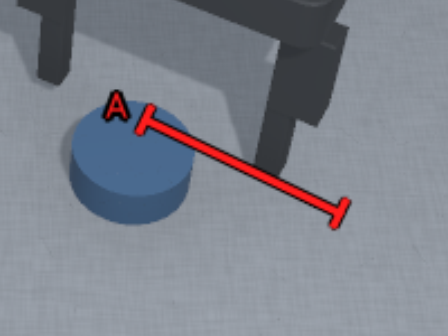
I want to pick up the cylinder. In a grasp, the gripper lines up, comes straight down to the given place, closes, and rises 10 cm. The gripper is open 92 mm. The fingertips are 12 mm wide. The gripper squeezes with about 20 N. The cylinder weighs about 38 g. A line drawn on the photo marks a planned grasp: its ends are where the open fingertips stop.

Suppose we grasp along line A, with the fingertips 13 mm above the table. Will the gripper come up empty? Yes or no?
Yes
